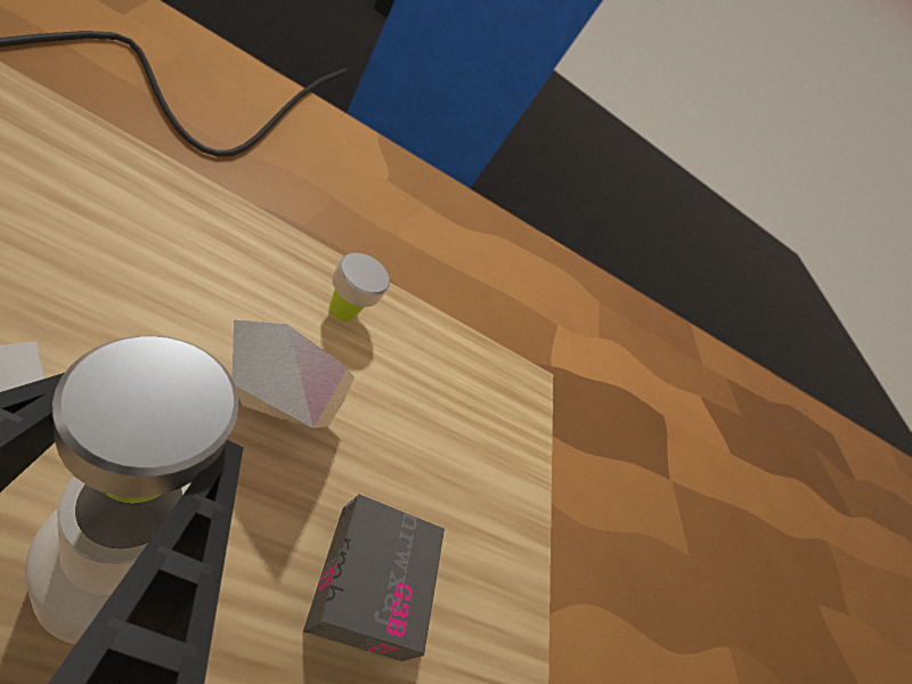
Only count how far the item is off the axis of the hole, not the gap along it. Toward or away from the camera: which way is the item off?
Away from the camera
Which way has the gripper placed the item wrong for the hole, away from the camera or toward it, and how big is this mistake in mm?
Away from the camera, 3 mm.
